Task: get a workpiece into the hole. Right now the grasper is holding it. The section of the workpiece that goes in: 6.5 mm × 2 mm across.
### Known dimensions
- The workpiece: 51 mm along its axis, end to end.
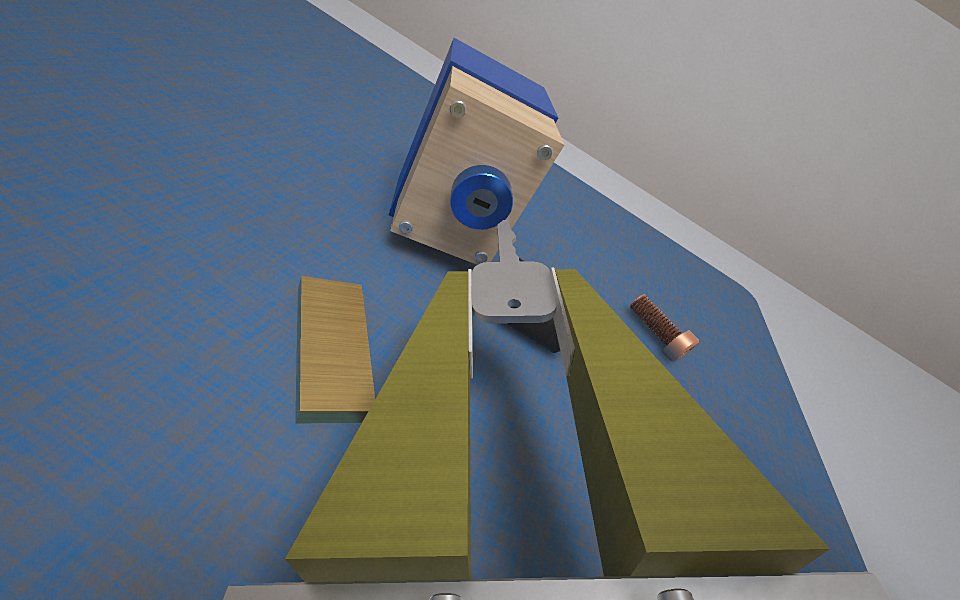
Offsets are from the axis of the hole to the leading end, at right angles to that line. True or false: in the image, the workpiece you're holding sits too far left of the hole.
False
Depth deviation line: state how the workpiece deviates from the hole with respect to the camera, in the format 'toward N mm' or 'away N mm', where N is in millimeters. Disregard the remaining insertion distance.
away 2.4 mm
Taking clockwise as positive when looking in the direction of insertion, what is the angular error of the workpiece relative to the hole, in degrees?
-27°
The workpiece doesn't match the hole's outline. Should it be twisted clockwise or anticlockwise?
clockwise
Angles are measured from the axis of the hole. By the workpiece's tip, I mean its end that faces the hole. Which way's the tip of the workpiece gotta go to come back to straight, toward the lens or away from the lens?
Away
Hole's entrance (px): [481, 203]
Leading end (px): [505, 222]
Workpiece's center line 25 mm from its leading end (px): [509, 263]
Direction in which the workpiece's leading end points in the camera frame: [0.00, -0.68, 0.73]
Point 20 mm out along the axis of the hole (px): [483, 230]
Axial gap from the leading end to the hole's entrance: 12.0 mm
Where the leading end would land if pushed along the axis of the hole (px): [503, 206]
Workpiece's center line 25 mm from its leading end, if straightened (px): [510, 261]
